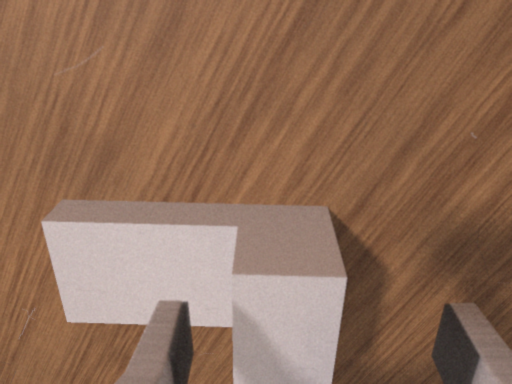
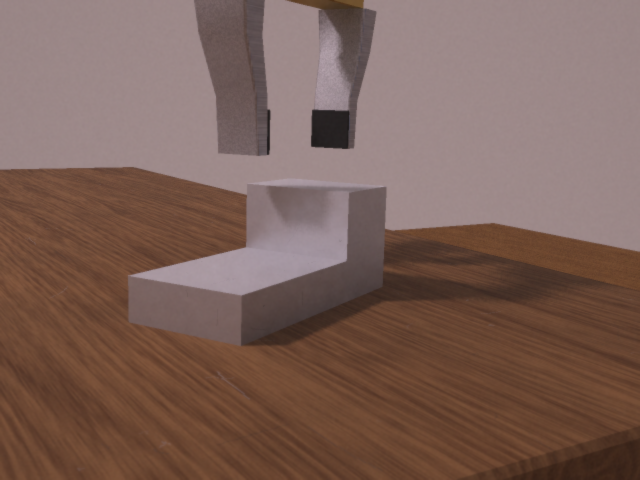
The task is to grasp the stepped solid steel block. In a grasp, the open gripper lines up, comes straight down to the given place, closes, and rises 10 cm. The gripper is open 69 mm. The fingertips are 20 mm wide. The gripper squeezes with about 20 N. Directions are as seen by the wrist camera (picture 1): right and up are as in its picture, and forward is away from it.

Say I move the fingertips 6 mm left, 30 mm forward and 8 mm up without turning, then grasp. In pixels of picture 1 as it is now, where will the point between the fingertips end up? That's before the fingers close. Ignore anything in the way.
(284, 276)

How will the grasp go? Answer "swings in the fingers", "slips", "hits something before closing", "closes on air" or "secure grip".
secure grip
